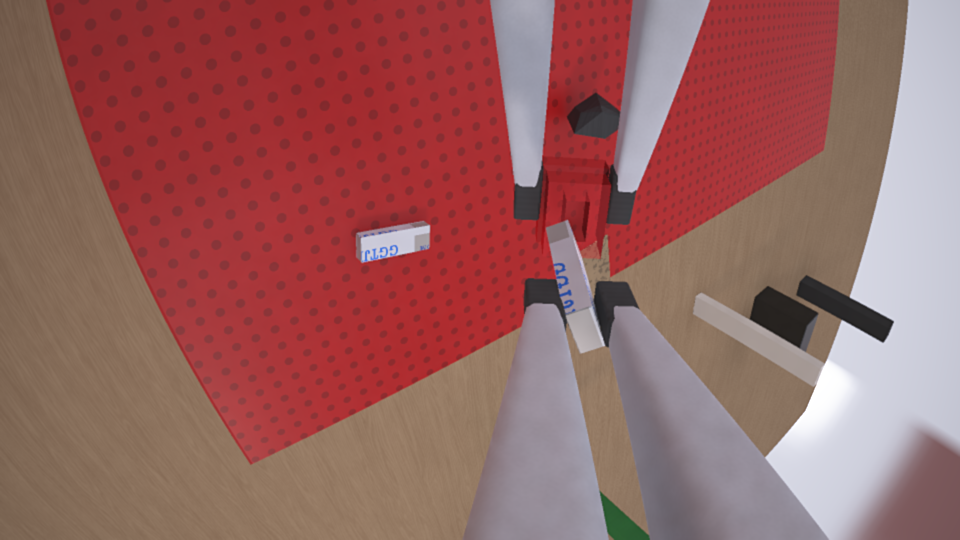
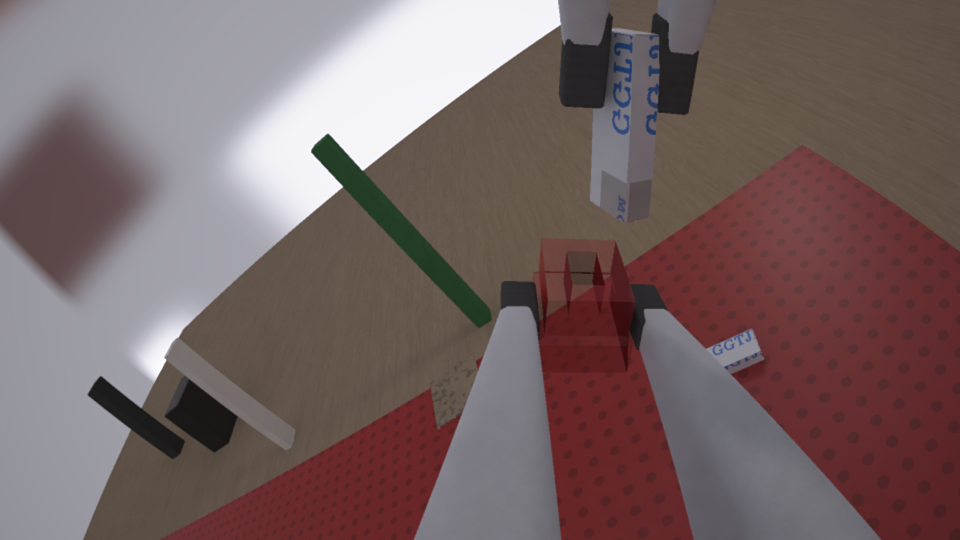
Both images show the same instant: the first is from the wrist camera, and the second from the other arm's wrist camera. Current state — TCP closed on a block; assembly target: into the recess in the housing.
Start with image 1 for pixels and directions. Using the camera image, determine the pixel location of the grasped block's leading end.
(563, 241)
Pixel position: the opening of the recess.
(576, 221)
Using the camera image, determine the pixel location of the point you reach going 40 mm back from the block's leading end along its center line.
(584, 326)
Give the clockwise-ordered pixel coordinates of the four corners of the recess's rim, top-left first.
(566, 200), (590, 201), (585, 242), (562, 241)
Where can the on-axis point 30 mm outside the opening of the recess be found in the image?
(587, 266)
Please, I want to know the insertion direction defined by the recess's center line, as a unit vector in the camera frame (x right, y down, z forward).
[0.05, -0.51, 0.86]
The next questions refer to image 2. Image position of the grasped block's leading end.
(618, 209)
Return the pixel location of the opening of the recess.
(585, 267)
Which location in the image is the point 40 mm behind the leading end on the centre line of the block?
(626, 39)
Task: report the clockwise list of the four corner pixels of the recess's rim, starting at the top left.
(566, 250), (596, 251), (605, 285), (572, 284)
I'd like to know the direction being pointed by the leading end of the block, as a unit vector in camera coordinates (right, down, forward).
[0.05, 0.86, 0.50]
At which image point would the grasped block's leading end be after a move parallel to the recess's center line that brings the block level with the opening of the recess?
(608, 270)
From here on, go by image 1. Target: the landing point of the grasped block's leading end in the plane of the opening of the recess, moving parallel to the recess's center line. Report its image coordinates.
(559, 217)
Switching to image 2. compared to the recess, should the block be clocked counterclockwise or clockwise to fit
clockwise
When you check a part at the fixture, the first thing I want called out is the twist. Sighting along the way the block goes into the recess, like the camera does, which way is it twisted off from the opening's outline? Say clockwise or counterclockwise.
counterclockwise
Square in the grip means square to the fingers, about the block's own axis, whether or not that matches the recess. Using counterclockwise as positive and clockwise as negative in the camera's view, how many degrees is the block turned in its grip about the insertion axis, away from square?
+24°
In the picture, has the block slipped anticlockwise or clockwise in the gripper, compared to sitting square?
anticlockwise
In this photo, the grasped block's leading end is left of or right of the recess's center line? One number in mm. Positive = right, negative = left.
6.1
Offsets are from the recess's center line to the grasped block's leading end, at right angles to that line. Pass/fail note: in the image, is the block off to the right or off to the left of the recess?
Off to the right
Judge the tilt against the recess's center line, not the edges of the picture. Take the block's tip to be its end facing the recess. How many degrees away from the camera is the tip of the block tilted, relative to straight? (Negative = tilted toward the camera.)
-3°
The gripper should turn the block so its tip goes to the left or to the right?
So the tip goes to the left.
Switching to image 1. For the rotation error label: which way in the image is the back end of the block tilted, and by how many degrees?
Right, 2°
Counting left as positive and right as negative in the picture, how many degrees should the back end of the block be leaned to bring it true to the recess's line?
2°
